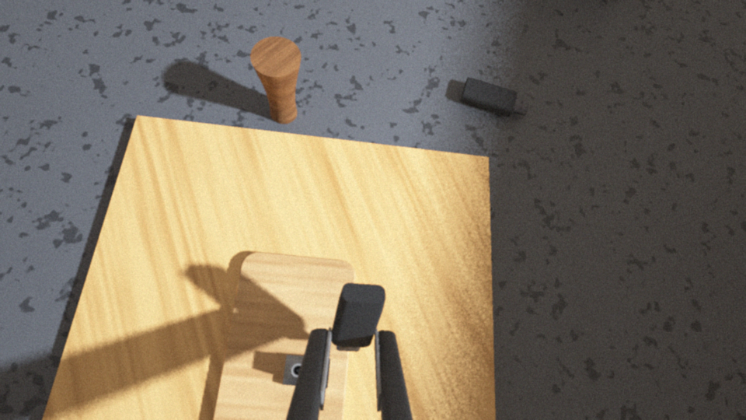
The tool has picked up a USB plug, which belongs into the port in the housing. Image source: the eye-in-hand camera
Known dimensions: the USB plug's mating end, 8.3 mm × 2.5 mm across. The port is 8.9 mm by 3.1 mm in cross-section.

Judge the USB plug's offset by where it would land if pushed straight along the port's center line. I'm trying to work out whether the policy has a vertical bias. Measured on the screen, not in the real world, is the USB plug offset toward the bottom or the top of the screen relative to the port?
Top

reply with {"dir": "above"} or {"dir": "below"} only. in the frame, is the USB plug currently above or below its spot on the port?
{"dir": "above"}

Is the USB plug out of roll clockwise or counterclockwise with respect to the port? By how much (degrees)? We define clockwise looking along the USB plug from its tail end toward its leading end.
counterclockwise, 4°

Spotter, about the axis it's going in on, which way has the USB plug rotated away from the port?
Counterclockwise

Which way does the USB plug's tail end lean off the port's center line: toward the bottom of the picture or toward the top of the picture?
up

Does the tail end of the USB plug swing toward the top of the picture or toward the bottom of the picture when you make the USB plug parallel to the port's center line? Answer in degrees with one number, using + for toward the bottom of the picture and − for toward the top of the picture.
24

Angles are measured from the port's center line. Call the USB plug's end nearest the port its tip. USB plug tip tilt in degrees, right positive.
-5

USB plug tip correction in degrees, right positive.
5

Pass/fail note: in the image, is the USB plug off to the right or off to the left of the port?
Off to the right
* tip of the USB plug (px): (348, 348)
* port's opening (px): (306, 371)
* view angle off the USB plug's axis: 29°
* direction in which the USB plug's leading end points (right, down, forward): [-0.18, 0.70, 0.69]

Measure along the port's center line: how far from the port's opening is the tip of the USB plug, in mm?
Unclear when looking along the axis: roughly 0 to 5 mm. A look from the side would settle it.
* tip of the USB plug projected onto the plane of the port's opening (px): (347, 348)
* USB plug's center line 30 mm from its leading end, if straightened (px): (354, 341)
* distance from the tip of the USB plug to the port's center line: 15.7 mm
